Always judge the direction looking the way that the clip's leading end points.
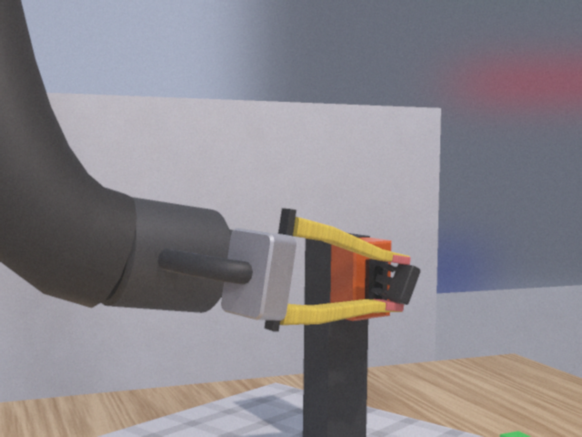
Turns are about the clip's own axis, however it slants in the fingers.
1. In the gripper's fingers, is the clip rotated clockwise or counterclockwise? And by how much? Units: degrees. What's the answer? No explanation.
Clockwise, 17 degrees
